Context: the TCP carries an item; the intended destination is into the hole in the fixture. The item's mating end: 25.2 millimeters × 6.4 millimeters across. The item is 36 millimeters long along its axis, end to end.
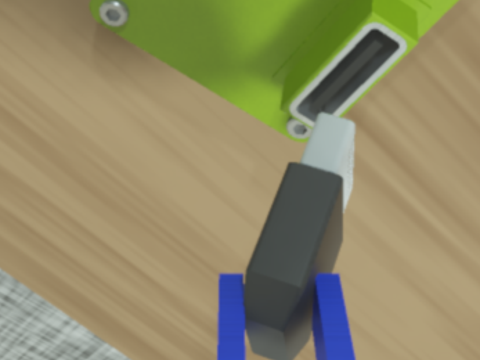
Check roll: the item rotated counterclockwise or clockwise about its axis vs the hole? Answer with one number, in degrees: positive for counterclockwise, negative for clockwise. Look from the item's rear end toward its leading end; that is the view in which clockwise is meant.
34
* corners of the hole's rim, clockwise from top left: (373, 25), (402, 45), (320, 126), (293, 109)
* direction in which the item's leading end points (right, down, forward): [0.37, -0.81, 0.46]

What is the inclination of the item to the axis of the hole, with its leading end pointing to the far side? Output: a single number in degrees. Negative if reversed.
-20

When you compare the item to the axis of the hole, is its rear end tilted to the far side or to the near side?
far side
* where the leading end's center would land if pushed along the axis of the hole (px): (341, 90)
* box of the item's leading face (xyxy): [318, 110, 355, 189]
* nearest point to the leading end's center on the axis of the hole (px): (341, 140)
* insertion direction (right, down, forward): [0.15, -0.62, 0.77]
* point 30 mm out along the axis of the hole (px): (337, 185)
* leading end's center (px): (336, 152)

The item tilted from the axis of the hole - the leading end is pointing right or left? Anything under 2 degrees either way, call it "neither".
right

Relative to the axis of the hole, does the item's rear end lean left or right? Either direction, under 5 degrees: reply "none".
left

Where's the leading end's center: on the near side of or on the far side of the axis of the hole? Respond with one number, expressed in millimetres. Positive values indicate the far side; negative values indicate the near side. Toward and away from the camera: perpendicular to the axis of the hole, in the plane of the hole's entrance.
3

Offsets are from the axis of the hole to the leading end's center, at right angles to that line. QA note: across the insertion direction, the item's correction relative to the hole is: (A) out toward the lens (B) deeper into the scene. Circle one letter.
A
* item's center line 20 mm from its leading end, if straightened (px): (330, 234)
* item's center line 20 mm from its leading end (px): (300, 251)
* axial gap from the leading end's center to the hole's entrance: 18 mm
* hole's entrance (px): (345, 78)
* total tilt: 24 degrees
